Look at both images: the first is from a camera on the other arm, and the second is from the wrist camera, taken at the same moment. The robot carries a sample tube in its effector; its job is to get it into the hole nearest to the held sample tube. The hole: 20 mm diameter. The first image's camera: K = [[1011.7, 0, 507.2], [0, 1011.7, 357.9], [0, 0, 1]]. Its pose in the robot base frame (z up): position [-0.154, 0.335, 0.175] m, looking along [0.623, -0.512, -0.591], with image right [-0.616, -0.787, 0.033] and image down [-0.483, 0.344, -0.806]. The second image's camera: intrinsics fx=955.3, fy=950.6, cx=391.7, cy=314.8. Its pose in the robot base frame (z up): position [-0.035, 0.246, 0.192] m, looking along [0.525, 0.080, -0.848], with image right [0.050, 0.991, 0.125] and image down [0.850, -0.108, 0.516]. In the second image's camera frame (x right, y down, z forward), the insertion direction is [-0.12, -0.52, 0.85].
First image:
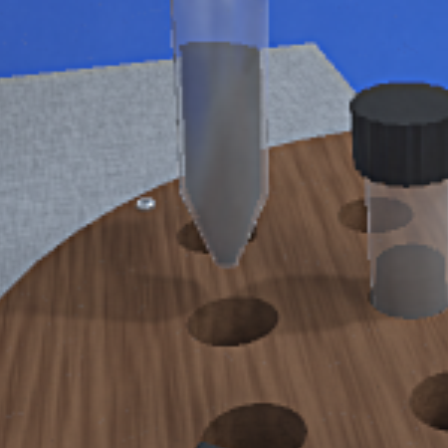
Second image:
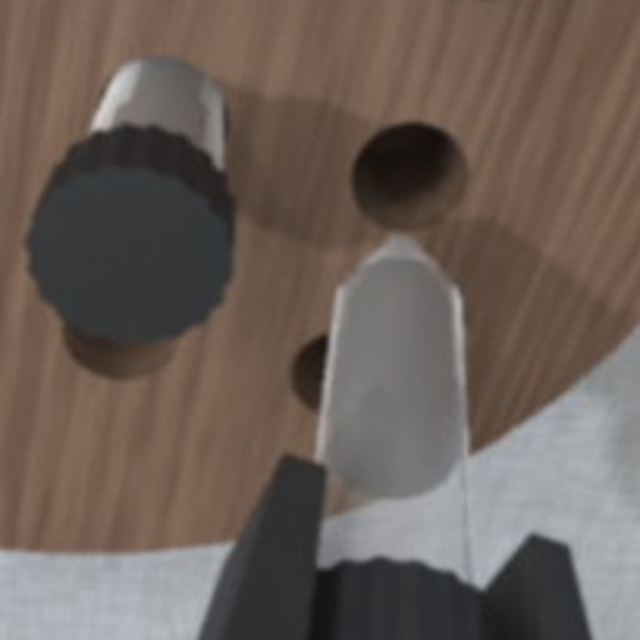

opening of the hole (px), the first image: (233, 320)
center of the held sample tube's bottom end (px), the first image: (226, 264)
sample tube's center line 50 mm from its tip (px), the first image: (220, 34)
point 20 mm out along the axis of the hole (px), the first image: (221, 242)
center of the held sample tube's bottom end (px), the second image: (400, 246)
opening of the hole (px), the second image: (409, 179)
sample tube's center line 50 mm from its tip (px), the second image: (391, 473)
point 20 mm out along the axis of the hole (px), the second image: (428, 231)
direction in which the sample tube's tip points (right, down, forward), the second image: [0.03, -0.61, 0.79]
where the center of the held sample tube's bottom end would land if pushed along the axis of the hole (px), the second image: (393, 220)
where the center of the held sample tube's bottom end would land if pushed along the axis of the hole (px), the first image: (231, 301)
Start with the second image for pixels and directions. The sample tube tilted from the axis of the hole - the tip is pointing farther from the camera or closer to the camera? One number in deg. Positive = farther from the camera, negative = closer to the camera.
-3
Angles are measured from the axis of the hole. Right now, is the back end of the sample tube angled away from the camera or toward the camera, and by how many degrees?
Away from the camera, 3 degrees
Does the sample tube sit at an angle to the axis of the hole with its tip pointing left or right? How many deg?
right, 10°
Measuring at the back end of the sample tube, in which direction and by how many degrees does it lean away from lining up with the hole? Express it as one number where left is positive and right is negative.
+10°
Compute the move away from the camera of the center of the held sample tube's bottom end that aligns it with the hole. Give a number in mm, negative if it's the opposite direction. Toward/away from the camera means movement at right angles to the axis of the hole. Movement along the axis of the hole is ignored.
-6
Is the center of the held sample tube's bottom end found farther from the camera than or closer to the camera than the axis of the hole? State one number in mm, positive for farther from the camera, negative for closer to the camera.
+6
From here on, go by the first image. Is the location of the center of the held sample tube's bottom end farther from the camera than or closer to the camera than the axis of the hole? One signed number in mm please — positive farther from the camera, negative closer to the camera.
+8
